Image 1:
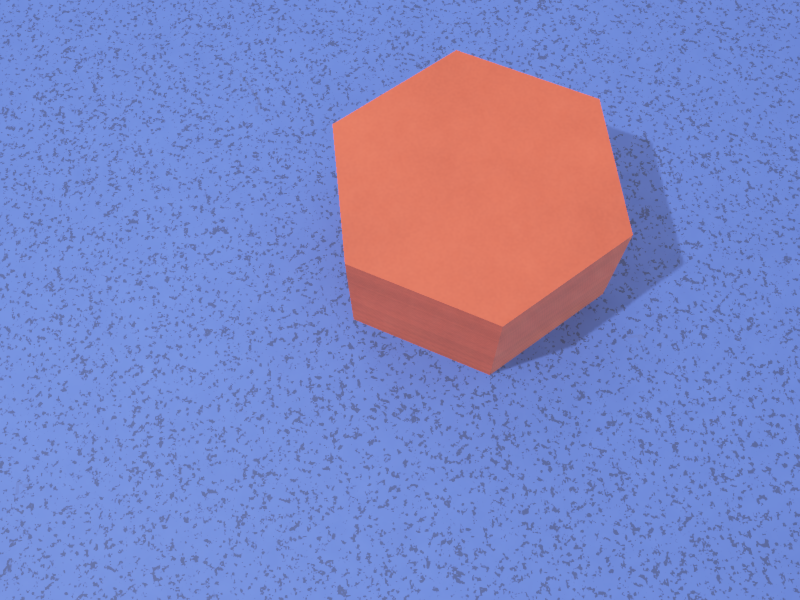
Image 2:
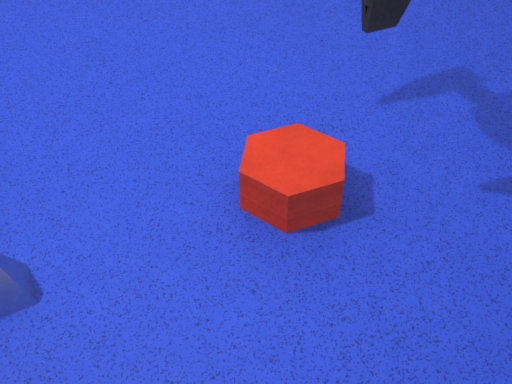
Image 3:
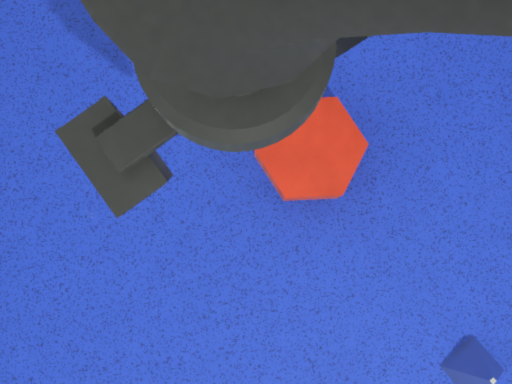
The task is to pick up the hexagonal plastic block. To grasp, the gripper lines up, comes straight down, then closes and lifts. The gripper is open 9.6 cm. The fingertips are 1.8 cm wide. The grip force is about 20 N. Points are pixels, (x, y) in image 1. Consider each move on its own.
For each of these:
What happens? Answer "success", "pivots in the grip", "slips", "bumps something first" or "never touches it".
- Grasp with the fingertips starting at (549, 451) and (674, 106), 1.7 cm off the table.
slips
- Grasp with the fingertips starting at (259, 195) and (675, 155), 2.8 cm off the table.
success
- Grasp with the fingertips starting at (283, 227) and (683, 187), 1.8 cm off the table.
success
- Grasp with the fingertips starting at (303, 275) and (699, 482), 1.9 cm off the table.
slips
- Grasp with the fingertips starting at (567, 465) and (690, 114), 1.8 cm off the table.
slips
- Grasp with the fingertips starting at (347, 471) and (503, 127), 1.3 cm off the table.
bumps something first
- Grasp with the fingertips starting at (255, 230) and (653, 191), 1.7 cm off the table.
success
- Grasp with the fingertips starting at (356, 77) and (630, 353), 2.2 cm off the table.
success
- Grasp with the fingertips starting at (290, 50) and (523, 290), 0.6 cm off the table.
bumps something first
